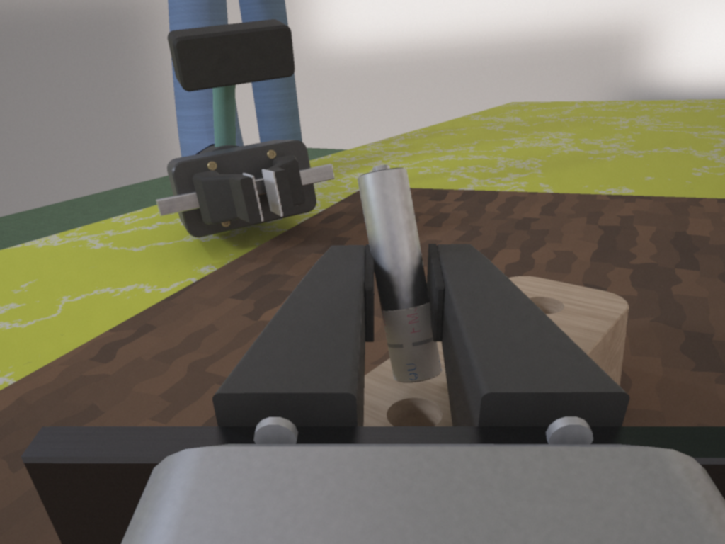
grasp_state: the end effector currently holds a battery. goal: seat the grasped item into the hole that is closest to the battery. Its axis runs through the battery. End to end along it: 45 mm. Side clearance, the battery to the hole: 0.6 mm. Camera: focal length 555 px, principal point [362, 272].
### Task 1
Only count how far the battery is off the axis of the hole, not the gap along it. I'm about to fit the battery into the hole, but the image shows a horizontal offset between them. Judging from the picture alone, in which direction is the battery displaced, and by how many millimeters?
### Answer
Right, 1 mm.
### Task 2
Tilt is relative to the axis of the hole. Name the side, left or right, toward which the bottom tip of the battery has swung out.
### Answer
right
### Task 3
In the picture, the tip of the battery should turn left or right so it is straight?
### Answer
left
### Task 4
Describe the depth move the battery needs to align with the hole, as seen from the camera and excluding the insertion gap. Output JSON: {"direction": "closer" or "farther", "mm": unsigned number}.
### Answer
{"direction": "closer", "mm": 5}
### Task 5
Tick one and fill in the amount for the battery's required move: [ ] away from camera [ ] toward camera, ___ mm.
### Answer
Toward camera, 5 mm
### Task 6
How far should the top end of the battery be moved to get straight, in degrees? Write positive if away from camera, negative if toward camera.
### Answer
-18°
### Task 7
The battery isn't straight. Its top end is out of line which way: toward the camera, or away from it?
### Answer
away
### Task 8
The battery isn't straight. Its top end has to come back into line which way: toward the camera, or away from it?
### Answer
toward
